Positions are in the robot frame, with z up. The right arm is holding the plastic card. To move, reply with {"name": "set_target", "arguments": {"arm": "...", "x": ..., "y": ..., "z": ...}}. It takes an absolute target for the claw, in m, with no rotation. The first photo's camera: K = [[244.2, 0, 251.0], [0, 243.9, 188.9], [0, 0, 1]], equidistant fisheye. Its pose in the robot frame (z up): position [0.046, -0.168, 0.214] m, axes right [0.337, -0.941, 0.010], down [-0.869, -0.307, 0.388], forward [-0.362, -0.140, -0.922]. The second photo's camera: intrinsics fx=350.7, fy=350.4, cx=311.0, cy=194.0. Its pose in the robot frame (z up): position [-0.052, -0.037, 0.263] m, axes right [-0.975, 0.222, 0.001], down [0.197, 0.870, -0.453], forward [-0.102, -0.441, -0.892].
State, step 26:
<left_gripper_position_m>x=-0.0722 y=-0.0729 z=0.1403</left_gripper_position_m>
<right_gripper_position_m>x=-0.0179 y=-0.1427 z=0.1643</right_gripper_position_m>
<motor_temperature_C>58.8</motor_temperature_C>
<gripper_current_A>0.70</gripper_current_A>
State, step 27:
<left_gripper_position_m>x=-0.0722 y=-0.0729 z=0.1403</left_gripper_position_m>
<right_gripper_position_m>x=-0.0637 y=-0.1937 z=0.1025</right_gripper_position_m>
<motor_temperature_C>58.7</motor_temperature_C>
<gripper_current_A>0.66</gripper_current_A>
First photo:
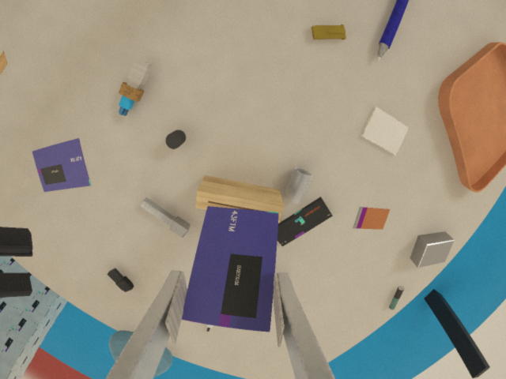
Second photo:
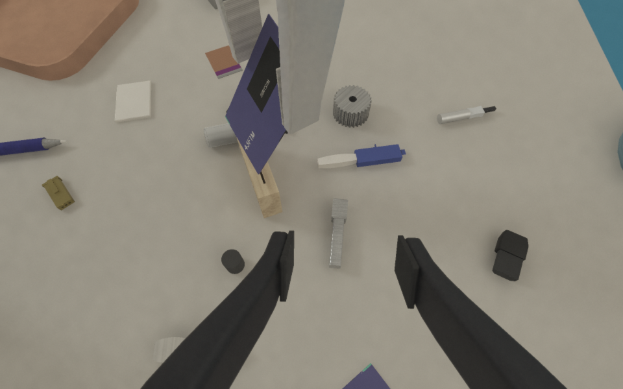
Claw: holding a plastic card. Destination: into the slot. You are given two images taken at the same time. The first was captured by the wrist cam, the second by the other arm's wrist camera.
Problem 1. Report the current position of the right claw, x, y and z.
x=-0.0637 y=-0.1937 z=0.1025
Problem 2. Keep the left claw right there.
{"name": "set_target", "arguments": {"arm": "left", "x": -0.0722, "y": -0.0729, "z": 0.1403}}
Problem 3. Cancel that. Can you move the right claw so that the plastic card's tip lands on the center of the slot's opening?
{"name": "set_target", "arguments": {"arm": "right", "x": -0.0708, "y": -0.1943, "z": 0.0867}}
